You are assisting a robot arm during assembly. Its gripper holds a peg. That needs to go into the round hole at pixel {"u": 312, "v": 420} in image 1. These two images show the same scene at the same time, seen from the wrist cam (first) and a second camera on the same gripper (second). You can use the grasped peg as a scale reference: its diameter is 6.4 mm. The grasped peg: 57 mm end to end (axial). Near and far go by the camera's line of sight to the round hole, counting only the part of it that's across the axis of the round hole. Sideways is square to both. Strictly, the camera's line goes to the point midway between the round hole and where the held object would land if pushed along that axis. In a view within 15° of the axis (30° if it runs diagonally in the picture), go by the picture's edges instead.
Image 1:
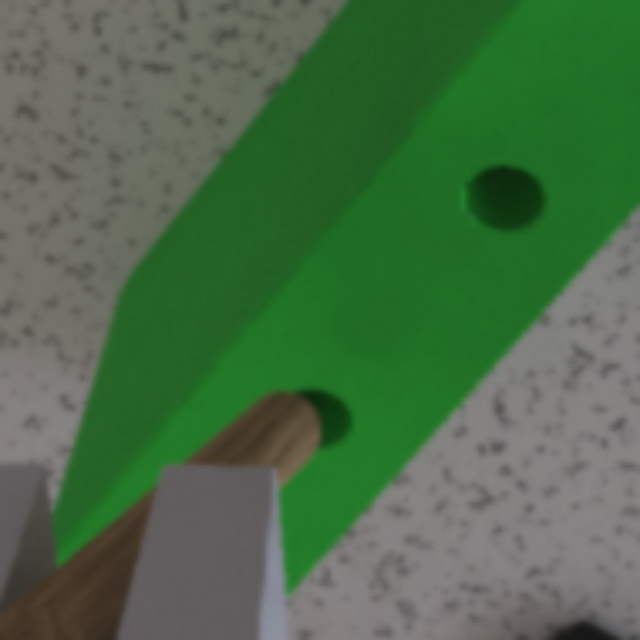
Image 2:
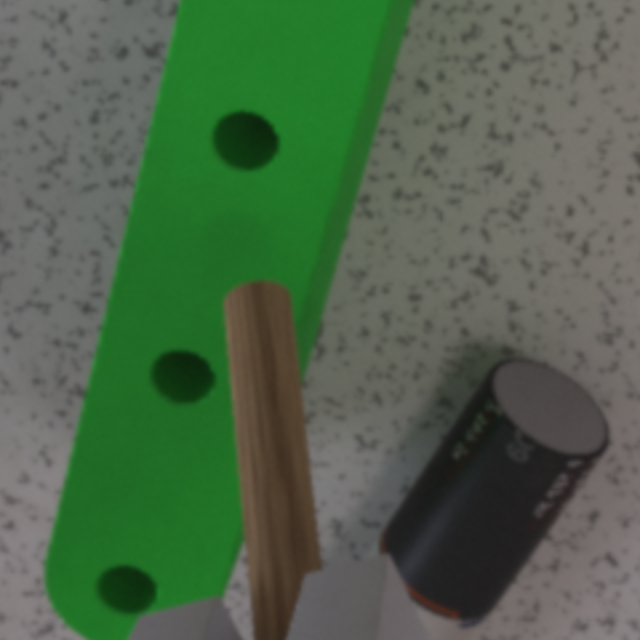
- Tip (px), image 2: (257, 300)
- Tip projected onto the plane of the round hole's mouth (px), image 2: (287, 231)
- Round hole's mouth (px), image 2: (245, 142)
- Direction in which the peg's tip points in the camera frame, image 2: [-0.23, -0.71, 0.66]
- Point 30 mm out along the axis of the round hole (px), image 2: (165, 293)
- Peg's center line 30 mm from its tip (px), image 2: (285, 577)
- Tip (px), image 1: (282, 430)

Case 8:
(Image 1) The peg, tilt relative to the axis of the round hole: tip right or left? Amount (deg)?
Right, 12°

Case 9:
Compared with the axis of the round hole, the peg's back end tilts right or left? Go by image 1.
Left

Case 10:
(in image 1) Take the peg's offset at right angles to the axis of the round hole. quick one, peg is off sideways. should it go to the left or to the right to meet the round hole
to the right

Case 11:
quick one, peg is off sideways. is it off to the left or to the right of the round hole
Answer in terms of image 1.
to the left
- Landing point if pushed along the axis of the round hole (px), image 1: (304, 322)
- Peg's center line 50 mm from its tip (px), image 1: (73, 620)

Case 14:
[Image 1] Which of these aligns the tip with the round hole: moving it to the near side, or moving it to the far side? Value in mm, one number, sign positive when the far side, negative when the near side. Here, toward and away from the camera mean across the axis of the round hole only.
10.7
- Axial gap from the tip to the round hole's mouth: 13.7 mm

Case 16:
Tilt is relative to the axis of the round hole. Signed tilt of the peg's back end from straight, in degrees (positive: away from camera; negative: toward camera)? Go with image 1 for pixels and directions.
-26°

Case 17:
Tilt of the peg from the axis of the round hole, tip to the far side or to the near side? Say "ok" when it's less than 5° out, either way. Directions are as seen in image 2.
Near side
